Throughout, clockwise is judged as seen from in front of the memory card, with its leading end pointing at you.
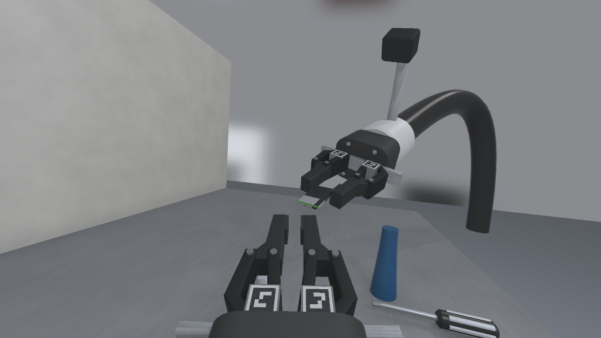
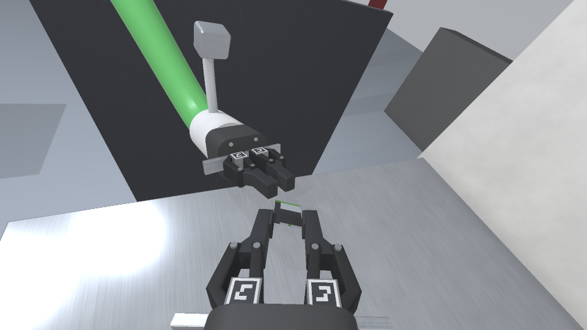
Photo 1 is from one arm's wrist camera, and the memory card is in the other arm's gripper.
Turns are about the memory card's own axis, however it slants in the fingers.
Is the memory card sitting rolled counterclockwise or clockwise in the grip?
counterclockwise
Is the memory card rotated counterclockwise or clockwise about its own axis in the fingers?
counterclockwise
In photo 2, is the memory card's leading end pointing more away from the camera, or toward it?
away
